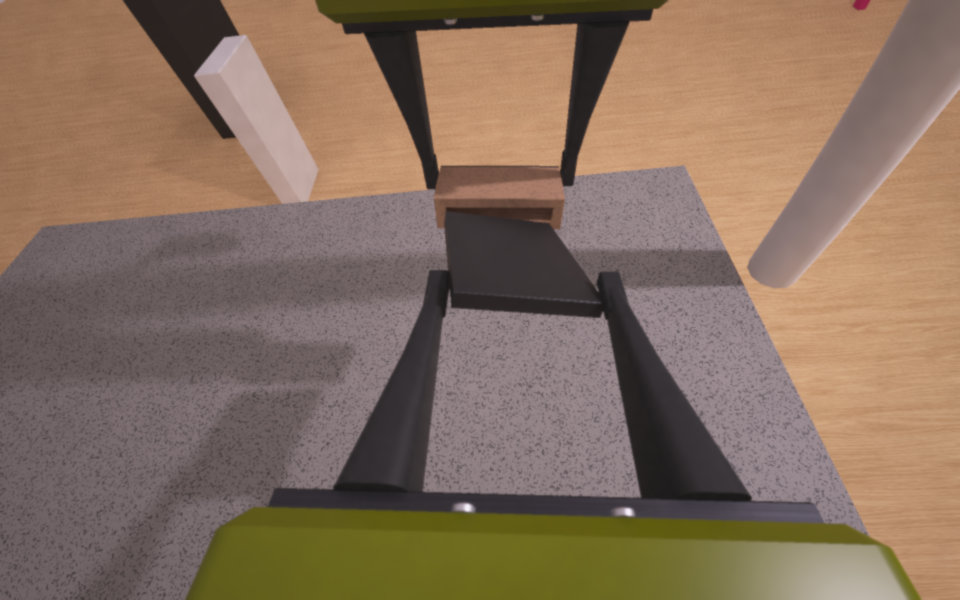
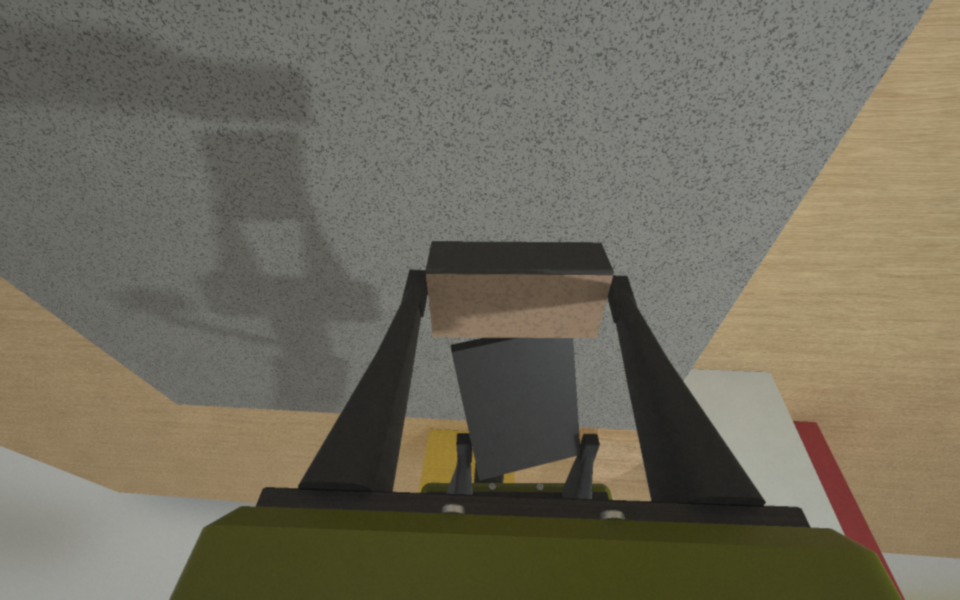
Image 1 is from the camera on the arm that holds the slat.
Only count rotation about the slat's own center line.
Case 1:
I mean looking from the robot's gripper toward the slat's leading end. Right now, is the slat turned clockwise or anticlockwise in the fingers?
Clockwise
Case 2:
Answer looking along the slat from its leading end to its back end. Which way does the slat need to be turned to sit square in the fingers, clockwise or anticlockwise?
Clockwise
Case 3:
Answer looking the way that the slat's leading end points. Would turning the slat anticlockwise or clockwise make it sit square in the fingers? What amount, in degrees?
Anticlockwise, 10°
